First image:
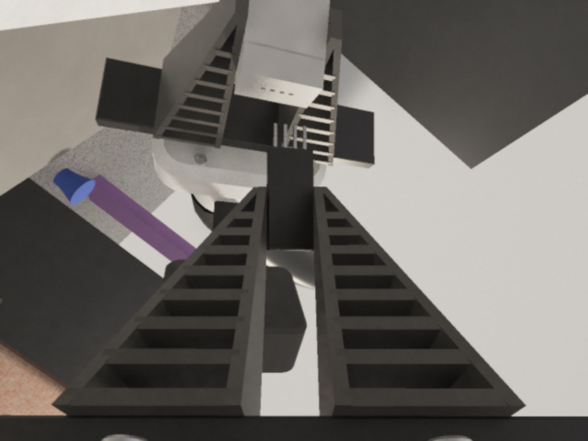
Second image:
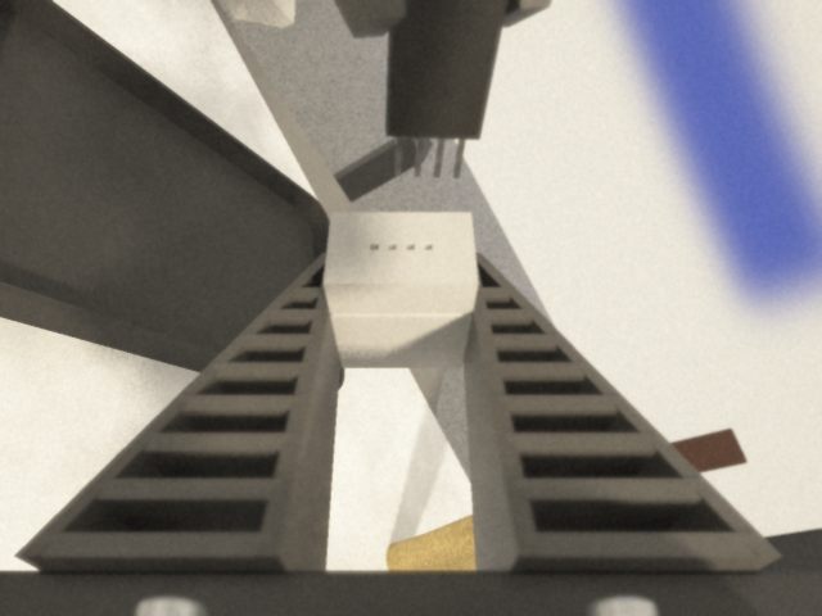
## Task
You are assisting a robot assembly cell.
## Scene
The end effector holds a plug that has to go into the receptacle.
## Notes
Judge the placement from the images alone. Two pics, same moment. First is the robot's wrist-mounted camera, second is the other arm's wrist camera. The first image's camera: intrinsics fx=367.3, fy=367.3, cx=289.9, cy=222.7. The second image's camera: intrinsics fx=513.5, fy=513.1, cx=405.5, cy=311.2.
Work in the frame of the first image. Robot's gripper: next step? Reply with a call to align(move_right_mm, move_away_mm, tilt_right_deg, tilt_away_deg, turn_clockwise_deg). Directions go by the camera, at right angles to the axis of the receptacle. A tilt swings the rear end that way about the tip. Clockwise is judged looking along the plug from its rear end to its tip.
align(-4.1, 2.7, -5, 4, 2)

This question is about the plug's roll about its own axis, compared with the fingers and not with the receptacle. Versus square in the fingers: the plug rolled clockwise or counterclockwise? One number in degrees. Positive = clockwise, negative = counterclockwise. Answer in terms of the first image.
14.9
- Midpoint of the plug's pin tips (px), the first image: [290, 125]
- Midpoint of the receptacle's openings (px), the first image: [277, 91]
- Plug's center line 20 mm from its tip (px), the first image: [290, 202]
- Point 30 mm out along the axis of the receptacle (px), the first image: [267, 204]
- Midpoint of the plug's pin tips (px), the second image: [426, 175]
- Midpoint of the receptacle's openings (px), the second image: [401, 246]
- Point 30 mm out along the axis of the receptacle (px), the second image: [398, 33]
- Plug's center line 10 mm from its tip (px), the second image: [435, 103]
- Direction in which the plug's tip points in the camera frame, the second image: [-0.06, 0.62, 0.78]
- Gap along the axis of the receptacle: 9.8 mm
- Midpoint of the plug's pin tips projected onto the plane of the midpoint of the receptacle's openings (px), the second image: [424, 227]
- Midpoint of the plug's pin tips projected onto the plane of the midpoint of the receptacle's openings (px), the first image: [293, 88]
